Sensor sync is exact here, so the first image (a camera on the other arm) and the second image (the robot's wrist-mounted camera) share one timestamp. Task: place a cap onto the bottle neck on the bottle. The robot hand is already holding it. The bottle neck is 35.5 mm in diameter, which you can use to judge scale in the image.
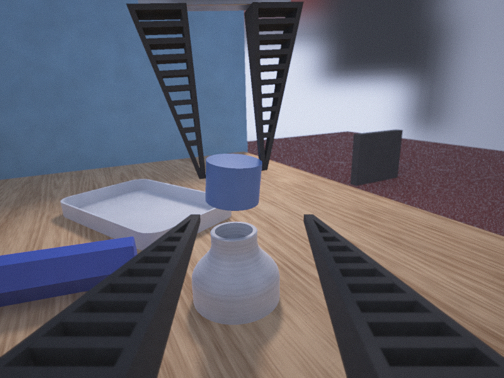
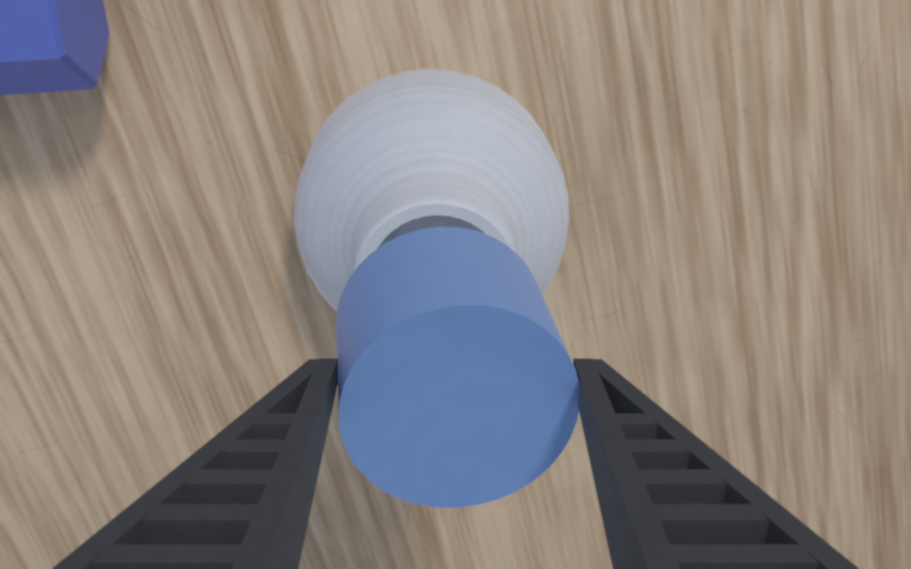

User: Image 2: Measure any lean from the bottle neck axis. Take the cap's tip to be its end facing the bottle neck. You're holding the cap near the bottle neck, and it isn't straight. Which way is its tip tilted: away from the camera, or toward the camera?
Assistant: toward

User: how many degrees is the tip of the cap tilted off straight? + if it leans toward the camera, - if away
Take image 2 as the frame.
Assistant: +4°

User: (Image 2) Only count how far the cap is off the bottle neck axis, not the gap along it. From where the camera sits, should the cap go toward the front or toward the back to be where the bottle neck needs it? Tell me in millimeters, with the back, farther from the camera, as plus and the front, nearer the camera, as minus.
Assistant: +1.2 mm

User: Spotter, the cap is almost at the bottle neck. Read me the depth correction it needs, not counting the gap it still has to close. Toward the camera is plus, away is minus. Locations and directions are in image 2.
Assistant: -1.2 mm
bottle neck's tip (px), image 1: [233, 230]
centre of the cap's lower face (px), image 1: [232, 200]
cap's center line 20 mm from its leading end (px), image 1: [233, 174]
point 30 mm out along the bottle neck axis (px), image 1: [232, 192]
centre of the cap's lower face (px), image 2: [440, 321]
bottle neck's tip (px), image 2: [437, 279]
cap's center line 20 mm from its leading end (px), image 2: [453, 377]
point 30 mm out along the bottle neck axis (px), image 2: [441, 341]
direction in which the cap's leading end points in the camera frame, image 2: [-0.12, -0.45, 0.88]
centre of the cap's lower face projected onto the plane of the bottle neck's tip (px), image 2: [436, 274]
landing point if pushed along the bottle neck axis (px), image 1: [233, 229]

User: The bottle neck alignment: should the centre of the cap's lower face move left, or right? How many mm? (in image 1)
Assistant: 0.3 mm right
